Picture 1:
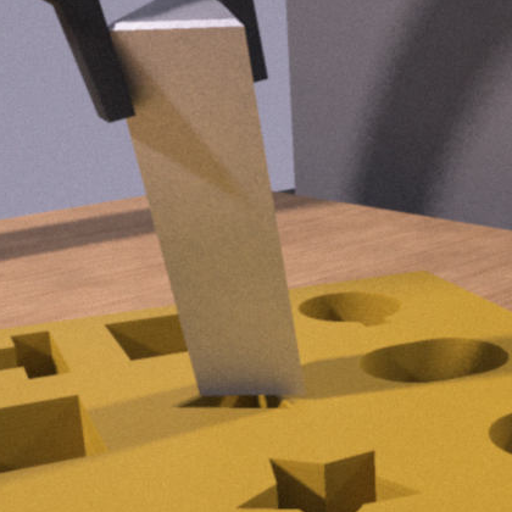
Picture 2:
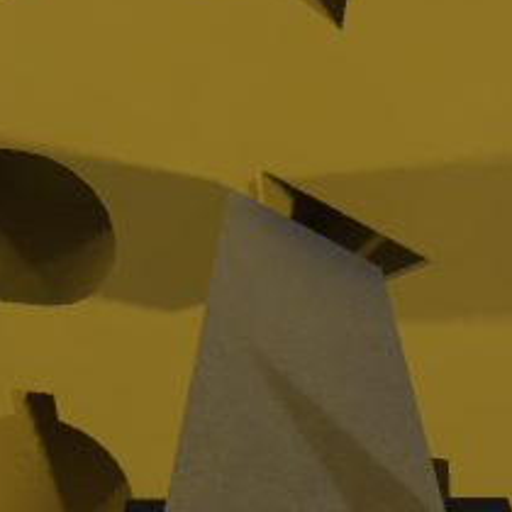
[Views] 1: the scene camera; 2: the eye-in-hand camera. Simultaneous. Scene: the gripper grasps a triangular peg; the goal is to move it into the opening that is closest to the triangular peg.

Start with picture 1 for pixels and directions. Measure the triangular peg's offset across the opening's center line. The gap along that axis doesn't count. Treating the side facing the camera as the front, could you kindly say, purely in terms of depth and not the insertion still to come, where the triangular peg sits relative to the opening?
Behind it

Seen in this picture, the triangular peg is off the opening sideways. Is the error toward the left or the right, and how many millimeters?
Toward the right, 6.0 mm

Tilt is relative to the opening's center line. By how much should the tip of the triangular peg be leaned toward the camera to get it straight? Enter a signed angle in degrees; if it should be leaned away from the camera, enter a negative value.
22°

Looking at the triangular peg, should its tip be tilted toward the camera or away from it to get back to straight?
toward

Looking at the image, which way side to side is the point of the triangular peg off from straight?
Right
